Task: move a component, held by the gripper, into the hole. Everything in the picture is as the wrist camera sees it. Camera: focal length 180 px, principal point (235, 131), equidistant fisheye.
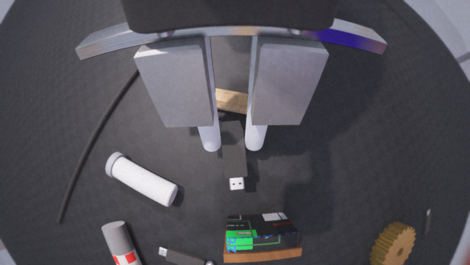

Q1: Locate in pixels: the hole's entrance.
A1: (243, 233)
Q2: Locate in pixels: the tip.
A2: (237, 189)
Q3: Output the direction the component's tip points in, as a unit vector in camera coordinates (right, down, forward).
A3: [0.09, 0.98, -0.19]
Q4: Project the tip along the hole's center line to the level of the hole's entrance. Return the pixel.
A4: (238, 232)
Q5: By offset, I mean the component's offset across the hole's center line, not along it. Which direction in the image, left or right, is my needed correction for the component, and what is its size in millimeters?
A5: Right, 3 mm
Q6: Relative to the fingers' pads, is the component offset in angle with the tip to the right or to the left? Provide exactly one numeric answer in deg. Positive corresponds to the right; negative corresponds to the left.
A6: 4.1
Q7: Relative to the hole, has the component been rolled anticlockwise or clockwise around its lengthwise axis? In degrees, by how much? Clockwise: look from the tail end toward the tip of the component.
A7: Unclear from this view: somewhere between 9.0° clockwise and 23.0° anticlockwise. A closer look or another angle would help.
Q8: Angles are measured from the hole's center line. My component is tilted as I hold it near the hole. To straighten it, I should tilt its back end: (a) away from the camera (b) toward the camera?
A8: b
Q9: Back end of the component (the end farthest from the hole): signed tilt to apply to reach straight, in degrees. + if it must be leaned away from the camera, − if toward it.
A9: -4.6°
